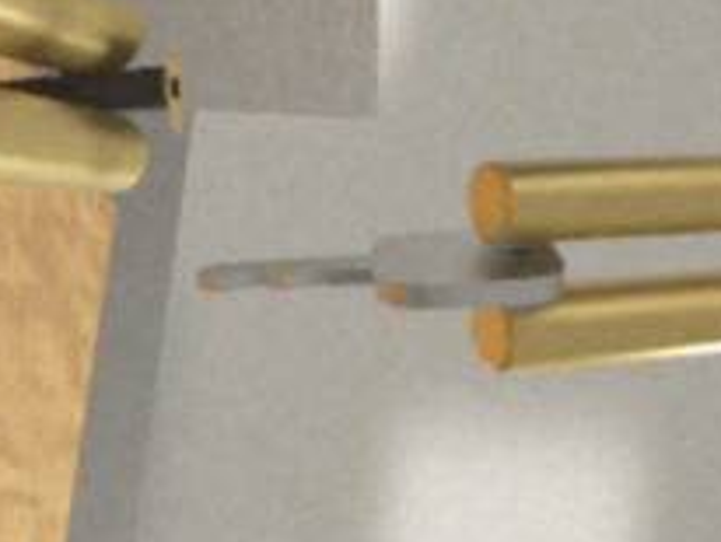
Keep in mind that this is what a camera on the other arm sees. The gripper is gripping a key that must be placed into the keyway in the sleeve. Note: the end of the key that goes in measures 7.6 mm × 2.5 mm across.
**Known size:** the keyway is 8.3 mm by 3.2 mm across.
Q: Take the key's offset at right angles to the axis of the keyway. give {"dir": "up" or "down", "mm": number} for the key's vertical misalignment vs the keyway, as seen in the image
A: {"dir": "down", "mm": 28.0}
